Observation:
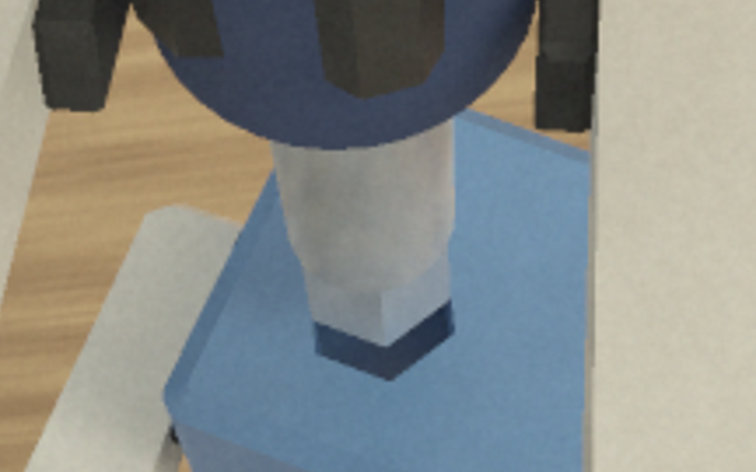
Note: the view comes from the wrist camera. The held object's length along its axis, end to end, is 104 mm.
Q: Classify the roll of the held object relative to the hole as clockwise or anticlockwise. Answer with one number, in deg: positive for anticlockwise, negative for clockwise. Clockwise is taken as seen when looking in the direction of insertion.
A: 0

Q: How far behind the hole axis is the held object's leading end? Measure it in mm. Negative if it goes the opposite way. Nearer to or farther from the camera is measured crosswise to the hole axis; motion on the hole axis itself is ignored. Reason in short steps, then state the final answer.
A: Leading end at (377, 276), hole at (381, 305)
Gap along the axis ≈ 7.9 mm
Pushed straight in, it lands at (382, 319)
Its miss has a component of 14.0 px toward the viewer
Scale that way ≈ 14.97 px/mm
Offset = 14.0 / 14.97 = 0.9 mm
Answer: -0.9

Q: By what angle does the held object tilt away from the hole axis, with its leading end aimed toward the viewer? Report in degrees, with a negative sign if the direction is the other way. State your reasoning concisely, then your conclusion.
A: If it were straight, the held object would be seen about 21° from end-on
It's seen about 21° from end-on
Its rear end leans 21 - 21 = 0°
Answer: 0

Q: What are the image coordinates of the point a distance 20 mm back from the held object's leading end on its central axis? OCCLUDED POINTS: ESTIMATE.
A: (362, 141)

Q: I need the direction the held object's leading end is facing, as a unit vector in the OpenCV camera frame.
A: [-0.10, 0.50, 0.86]

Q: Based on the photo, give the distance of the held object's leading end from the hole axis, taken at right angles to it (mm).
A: 0.9
